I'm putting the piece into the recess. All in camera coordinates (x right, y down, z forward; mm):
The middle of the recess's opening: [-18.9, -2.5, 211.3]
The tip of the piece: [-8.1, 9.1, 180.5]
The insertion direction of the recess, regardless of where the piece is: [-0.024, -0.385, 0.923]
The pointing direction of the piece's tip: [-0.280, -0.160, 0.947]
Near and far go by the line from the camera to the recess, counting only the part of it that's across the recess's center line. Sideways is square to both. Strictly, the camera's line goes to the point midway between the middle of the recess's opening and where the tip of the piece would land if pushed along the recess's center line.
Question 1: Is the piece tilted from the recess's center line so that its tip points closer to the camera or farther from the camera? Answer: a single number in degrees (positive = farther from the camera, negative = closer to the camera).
15

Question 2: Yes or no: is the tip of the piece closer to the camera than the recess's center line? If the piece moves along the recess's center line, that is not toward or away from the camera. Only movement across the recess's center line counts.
Yes

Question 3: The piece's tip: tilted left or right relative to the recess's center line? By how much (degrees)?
13 deg left

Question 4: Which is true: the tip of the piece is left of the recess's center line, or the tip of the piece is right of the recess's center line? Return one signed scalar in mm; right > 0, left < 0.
9.8
